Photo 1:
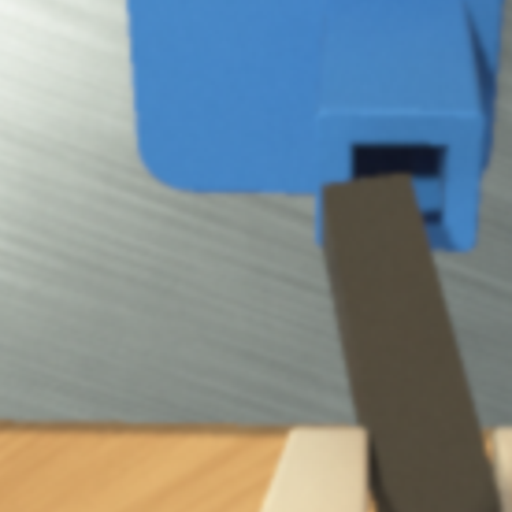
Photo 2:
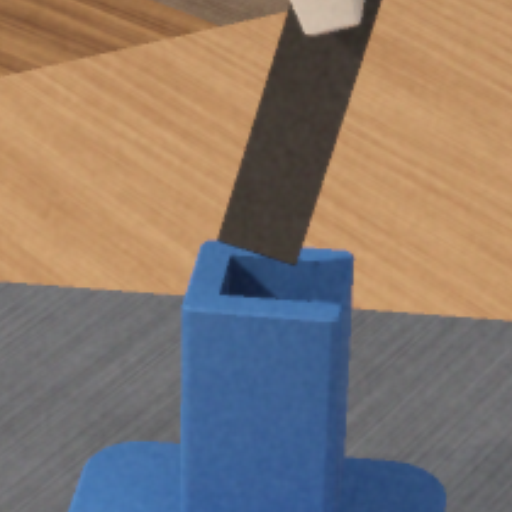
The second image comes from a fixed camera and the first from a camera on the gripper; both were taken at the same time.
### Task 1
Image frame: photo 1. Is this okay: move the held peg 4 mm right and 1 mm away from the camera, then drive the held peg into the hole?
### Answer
Not yet. Tilt the held peg's rear end 10° left and 15° towards the camera, pivoting on its tip. Then make that move, and guide it straight in.
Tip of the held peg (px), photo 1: [364, 206]
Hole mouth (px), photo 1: [398, 184]
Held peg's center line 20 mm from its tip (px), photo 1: [399, 356]
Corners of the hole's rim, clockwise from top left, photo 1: [351, 142], [448, 144], [443, 224], [349, 223]
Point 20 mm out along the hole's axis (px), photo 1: [402, 290]
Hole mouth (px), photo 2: [269, 278]
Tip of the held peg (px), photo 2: [258, 243]
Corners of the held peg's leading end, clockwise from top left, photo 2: [222, 220], [300, 245], [295, 267], [216, 241]
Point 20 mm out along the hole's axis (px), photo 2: [274, 125]
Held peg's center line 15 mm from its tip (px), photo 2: [296, 125]
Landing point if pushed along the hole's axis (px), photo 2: [257, 291]
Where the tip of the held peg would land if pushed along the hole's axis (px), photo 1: [364, 175]
